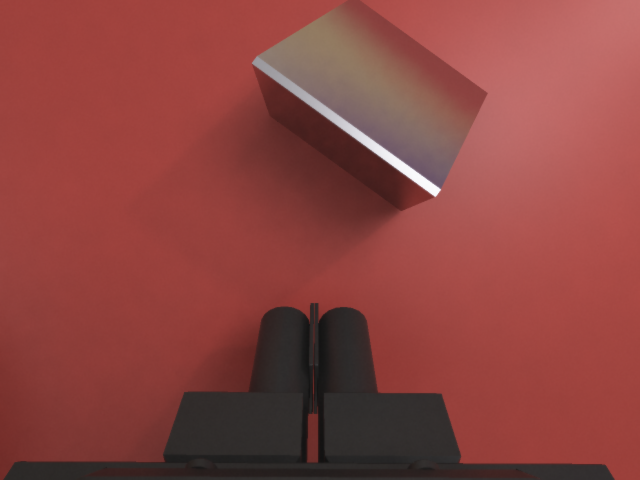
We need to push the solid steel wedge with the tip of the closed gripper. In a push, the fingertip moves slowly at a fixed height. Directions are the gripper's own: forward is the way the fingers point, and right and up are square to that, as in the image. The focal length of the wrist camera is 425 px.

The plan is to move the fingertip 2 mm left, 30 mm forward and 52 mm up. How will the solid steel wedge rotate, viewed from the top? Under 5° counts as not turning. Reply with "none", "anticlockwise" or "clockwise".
clockwise

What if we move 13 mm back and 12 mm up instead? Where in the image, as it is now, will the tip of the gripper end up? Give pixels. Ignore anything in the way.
(314, 323)

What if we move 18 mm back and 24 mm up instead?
(314, 295)
